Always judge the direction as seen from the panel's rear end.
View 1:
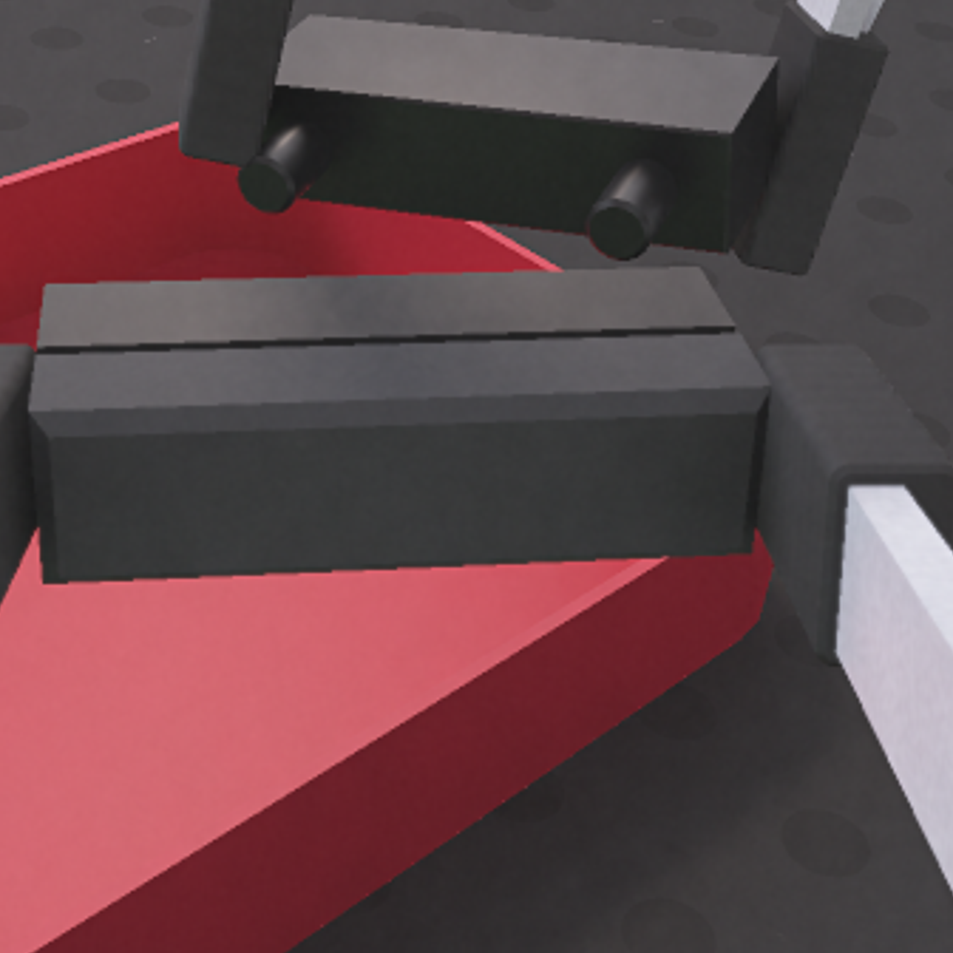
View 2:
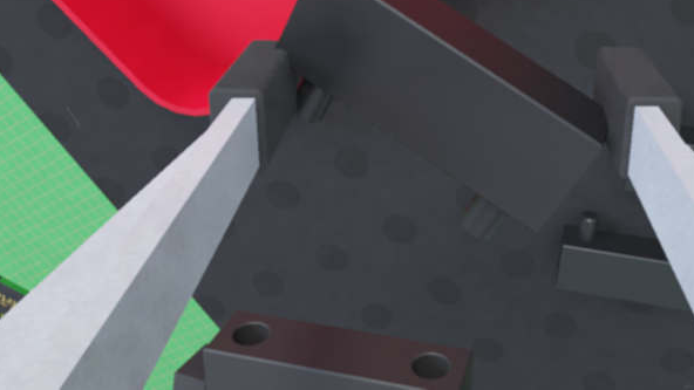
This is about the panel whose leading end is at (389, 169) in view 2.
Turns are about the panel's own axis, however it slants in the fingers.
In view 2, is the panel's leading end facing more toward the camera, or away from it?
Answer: away
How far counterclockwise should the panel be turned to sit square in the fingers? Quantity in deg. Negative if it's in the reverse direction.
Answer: +20
